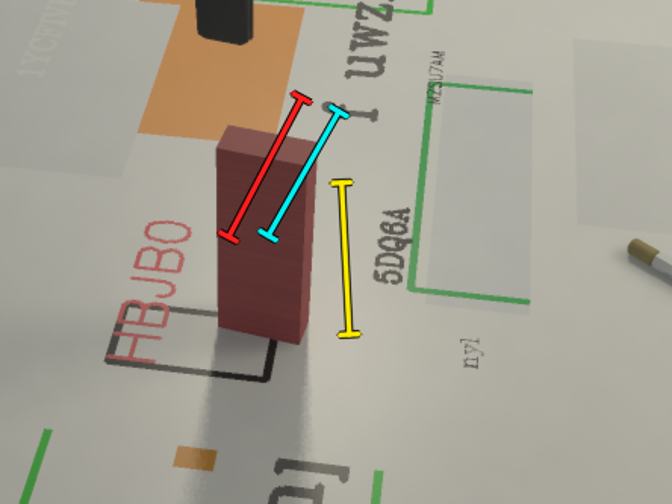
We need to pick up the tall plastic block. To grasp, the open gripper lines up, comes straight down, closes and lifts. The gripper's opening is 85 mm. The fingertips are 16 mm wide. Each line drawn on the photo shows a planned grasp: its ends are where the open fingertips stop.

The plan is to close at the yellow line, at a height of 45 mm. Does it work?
No
